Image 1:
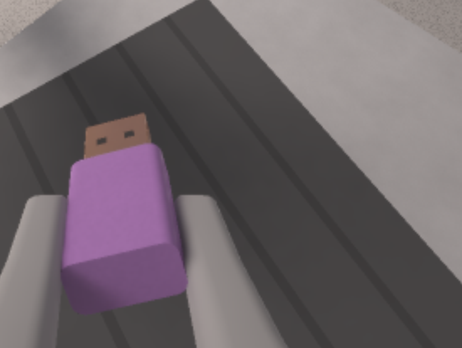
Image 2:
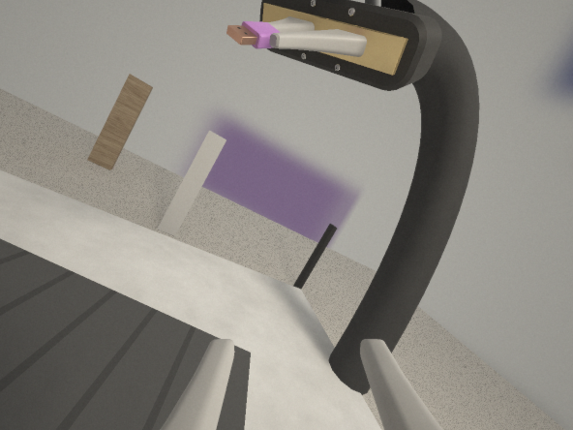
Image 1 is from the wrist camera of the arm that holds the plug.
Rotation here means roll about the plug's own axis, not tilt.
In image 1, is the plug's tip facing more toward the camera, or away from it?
away
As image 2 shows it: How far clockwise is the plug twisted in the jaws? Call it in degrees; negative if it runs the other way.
16
